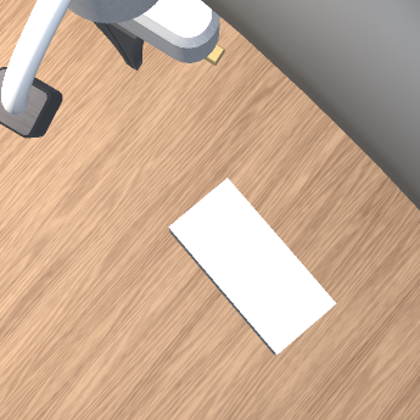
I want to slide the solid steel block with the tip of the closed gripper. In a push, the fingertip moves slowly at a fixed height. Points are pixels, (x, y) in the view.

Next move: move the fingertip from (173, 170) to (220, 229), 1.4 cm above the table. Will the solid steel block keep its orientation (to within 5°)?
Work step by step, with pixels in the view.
In the view, it goes mostly down.
The center of mass is at (250, 267).
The push's line passes through the center of mass.
Pushing down, through the center of mass, slides it with almost no turn.
Answer: Yes.
